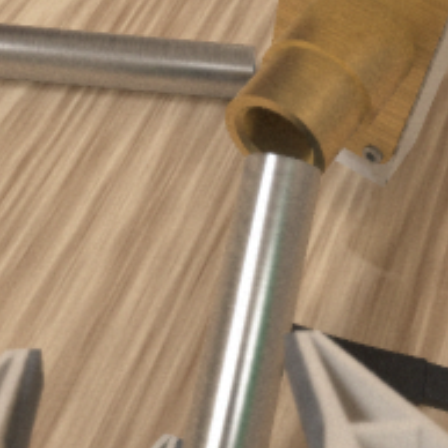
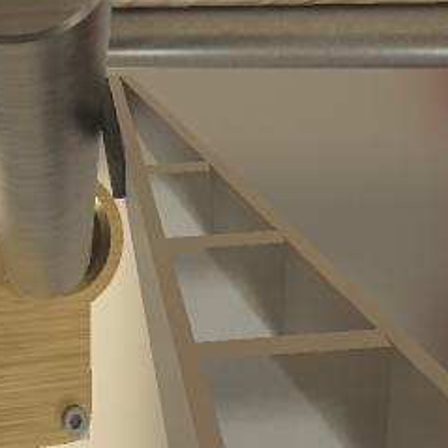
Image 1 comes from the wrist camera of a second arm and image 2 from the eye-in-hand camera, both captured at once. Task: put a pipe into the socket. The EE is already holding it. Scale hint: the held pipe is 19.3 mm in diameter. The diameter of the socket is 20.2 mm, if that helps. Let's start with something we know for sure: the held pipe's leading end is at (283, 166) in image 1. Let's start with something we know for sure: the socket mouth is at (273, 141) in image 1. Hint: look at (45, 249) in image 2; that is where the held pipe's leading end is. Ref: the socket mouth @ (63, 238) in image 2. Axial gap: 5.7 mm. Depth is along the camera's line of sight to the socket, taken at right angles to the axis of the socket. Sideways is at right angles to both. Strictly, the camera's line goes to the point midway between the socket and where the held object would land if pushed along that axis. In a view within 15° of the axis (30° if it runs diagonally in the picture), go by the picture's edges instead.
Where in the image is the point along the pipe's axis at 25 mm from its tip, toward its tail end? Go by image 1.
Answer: (262, 265)
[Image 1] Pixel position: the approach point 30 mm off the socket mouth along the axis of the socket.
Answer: (205, 223)
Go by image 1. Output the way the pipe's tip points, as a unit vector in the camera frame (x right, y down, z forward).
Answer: [0.23, -0.94, 0.26]
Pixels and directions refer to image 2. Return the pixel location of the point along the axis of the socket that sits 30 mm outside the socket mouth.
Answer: (122, 260)
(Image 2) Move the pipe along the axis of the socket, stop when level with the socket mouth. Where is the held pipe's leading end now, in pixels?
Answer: (36, 245)
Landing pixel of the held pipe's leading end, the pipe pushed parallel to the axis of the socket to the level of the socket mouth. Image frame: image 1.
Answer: (295, 151)
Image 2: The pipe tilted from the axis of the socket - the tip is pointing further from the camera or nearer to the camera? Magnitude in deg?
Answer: 28° further
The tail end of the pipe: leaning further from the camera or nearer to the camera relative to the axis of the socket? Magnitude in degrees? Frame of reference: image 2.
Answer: 28° nearer
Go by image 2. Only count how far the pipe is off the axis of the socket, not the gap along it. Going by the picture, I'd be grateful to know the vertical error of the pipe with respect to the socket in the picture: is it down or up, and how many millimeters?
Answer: Down, 3 mm
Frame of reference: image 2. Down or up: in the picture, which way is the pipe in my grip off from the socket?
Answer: down
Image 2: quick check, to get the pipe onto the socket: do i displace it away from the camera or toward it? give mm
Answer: away from the camera, 6 mm
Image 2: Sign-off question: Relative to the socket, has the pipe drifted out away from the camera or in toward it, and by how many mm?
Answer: In toward the camera, 6 mm
